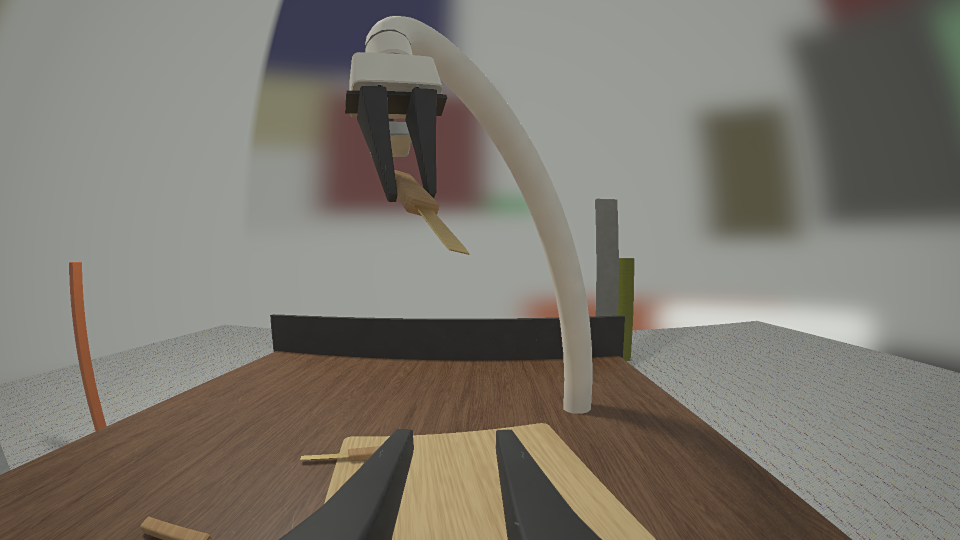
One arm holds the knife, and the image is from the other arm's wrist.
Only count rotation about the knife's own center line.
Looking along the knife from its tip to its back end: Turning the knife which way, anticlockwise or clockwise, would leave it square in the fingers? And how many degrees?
17° anticlockwise
